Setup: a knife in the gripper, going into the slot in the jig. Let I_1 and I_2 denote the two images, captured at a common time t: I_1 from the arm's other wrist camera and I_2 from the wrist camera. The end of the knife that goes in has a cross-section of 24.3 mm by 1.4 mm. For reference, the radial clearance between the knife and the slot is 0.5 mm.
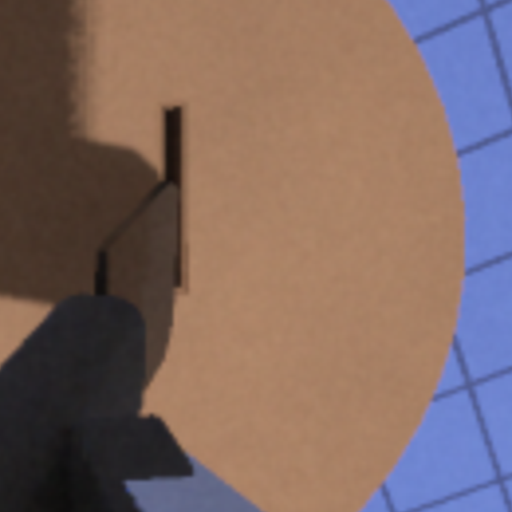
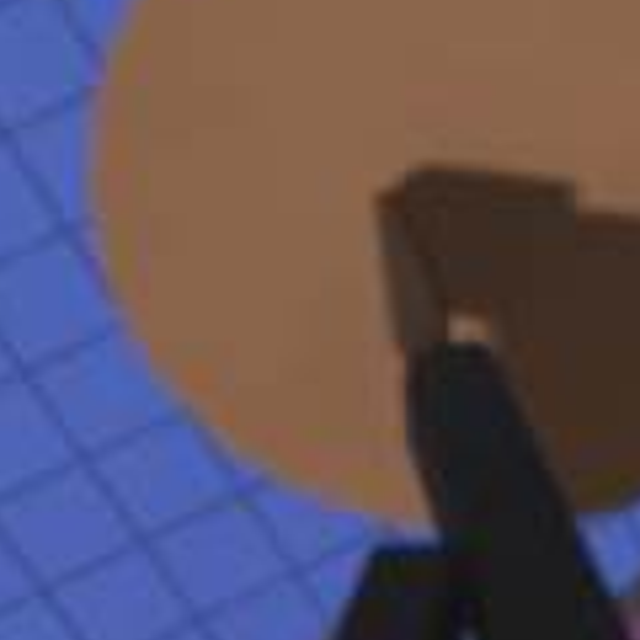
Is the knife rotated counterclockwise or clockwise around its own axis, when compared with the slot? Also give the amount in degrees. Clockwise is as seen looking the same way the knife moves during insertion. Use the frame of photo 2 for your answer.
3° clockwise
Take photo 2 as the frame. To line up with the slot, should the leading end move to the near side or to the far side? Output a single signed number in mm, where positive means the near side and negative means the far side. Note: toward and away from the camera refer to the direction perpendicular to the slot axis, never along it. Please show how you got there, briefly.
Leading end at [388, 247], slot at [395, 273]
Gap along the axis ≈ 5.4 mm
Pushed straight in, it lands at [391, 232]
Its miss has a component of 40.2 px to the near side
Scale that way ≈ 6.18 px/mm
Offset = 40.2 / 6.18 = 6.5 mm
So: -6.5
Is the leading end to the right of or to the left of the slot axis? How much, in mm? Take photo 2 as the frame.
1.7 mm left
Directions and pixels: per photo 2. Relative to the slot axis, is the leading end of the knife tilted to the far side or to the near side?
far side
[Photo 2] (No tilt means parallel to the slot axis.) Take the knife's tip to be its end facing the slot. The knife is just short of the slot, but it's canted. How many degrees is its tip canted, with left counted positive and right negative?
+13°
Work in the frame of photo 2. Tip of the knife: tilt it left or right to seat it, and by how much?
Right by 13°
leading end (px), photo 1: [173, 257]
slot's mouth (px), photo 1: [172, 201]
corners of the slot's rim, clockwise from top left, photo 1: [162, 108], [180, 107], [181, 288], [164, 289]
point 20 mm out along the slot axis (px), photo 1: [180, 233]
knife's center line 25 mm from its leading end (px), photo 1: [137, 306]
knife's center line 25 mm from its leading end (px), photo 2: [418, 320]
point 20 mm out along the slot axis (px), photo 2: [384, 336]
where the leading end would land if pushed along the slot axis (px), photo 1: [171, 248]
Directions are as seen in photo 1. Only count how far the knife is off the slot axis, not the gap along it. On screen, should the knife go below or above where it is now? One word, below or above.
above
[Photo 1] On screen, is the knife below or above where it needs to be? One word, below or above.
below
